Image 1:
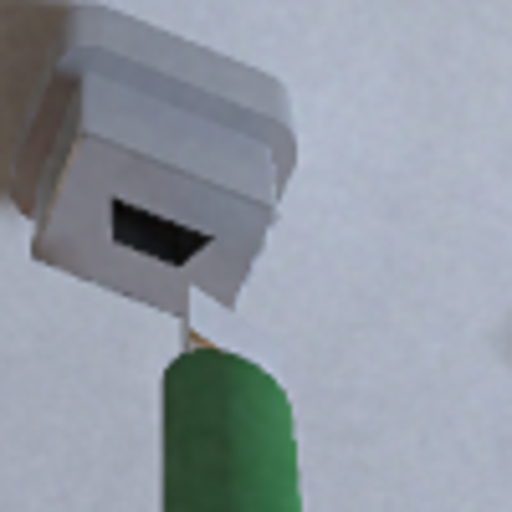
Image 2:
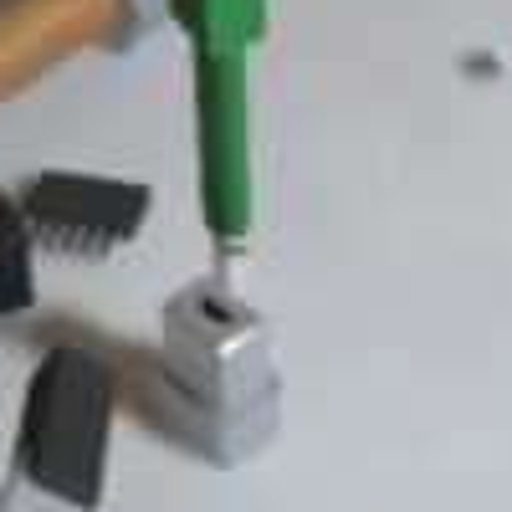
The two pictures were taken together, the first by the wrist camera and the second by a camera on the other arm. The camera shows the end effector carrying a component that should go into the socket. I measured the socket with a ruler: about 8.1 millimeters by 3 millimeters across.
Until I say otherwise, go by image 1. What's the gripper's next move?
Roll the component 13° counterclockwise, as seen from its back end. Shift the component 4.6 mm left and 3.3 mm toward the camera. Then guide it straight in.
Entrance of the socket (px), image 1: (154, 235)
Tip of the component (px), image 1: (223, 328)
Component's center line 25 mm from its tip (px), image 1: (231, 478)
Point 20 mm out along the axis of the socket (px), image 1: (155, 340)
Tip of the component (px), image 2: (229, 285)
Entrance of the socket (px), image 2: (213, 310)
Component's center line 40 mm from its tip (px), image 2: (219, 73)
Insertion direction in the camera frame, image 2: [-0.01, 0.81, 0.59]
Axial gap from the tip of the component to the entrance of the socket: 9.9 mm
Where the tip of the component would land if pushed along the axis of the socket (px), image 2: (231, 332)
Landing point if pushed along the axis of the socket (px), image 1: (220, 277)
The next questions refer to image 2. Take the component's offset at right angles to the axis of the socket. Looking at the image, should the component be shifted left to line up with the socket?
Yes
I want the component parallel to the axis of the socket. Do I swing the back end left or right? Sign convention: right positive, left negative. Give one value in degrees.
0
